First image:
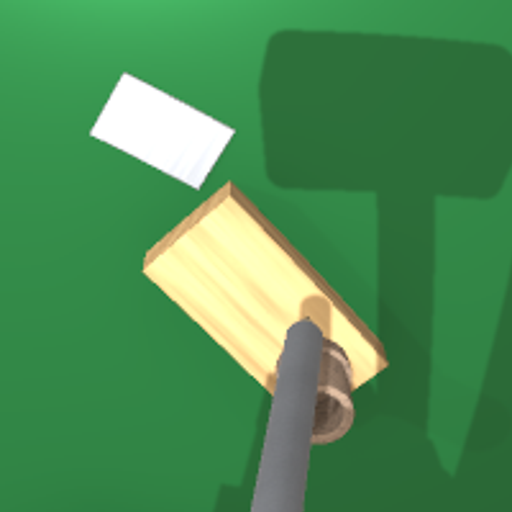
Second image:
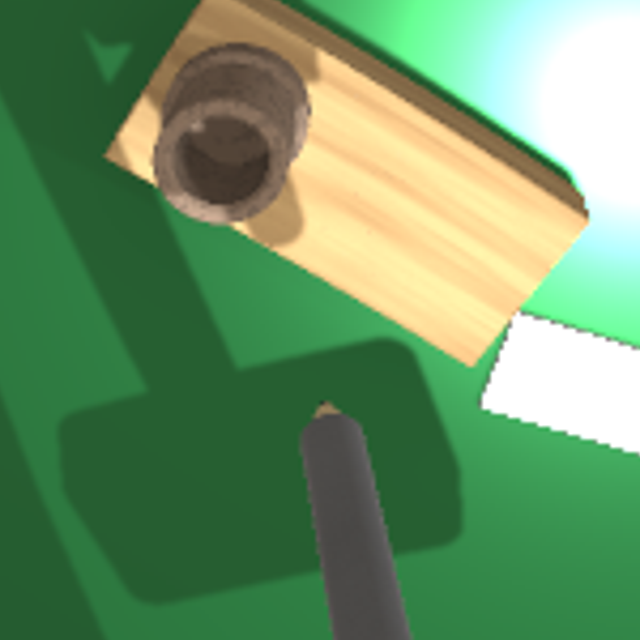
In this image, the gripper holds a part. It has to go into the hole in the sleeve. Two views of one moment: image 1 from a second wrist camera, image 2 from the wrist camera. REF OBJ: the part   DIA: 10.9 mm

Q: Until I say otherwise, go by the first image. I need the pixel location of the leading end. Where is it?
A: x=307, y=317
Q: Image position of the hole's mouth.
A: x=319, y=416
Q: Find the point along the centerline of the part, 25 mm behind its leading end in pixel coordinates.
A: x=301, y=353
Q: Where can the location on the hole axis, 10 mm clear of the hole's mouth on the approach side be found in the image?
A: x=322, y=432
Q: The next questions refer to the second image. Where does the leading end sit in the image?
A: x=324, y=402
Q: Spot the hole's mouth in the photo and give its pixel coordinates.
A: x=219, y=163
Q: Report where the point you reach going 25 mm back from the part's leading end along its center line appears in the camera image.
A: x=338, y=472
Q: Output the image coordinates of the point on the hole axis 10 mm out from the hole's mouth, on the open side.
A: x=213, y=182
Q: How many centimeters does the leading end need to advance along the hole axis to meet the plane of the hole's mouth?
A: 1.4 cm
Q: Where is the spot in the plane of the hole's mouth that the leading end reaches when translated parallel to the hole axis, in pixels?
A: x=327, y=367
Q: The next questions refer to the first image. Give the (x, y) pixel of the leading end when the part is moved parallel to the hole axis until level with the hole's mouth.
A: x=304, y=298
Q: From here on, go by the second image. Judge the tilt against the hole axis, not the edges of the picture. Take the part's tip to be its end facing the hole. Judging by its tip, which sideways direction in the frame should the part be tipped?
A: Right
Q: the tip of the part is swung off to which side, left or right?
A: left
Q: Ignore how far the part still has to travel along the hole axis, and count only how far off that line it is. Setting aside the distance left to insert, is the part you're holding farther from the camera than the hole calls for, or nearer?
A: Farther
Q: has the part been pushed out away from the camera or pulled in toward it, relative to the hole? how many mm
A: pushed out away from the camera, 37 mm
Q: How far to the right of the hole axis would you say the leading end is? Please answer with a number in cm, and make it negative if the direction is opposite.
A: +2.6
